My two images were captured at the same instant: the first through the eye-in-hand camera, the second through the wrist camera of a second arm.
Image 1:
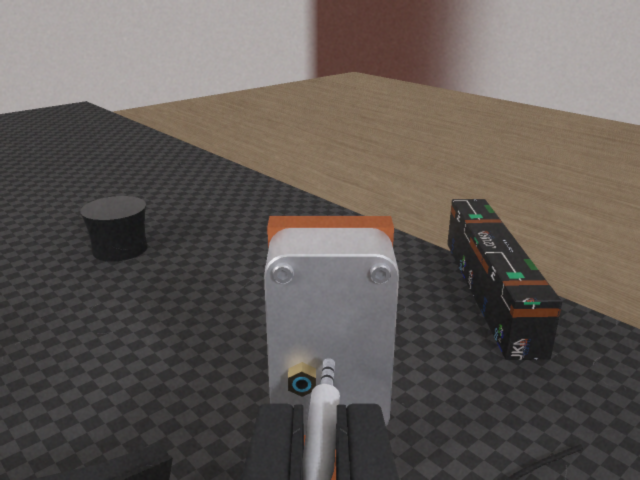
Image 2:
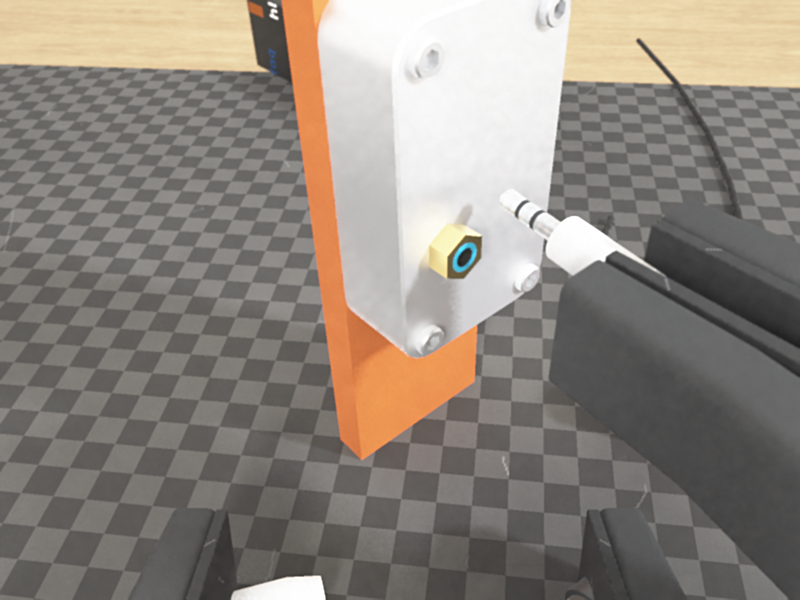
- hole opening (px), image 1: (301, 384)
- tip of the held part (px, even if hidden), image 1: (329, 361)
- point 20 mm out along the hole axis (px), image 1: (299, 431)
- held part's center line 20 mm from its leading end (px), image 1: (323, 410)
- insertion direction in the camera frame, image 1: [0.00, -0.43, 0.90]
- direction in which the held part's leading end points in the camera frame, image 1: [0.08, -0.47, 0.88]
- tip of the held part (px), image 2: (505, 197)
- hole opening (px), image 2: (464, 257)
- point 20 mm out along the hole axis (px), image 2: (552, 313)
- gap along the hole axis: 1.2 mm
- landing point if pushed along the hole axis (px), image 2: (500, 194)
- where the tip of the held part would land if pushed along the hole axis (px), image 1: (329, 359)

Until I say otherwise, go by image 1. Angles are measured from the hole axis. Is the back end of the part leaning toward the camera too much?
No

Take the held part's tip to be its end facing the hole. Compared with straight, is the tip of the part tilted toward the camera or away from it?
The tip is tilted 2.6° toward the camera.

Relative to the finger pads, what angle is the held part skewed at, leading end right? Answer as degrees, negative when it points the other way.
+4.7

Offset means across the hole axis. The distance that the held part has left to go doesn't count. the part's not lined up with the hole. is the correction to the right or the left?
to the left

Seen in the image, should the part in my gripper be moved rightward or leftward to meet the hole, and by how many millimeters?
Leftward, 8.1 mm

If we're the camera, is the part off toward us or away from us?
toward us

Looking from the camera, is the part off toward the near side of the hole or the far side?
Near side

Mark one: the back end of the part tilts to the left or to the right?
left
